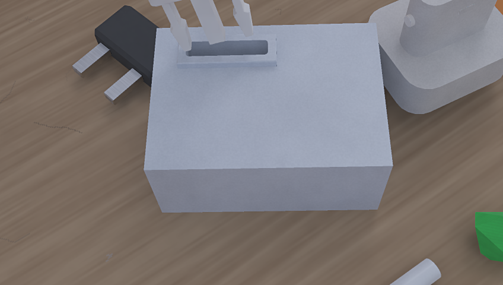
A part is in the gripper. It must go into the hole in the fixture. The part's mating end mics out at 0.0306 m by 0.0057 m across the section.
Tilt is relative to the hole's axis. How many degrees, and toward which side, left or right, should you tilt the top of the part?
12.2 degrees, right
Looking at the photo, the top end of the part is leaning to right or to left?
left
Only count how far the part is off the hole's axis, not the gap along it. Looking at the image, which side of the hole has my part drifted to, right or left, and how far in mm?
Left, 2.8 mm
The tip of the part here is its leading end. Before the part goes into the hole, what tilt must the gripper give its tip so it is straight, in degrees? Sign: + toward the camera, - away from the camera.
-13.2°
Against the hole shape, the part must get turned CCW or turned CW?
CW
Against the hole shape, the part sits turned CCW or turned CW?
CCW
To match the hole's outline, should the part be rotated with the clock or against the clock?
with
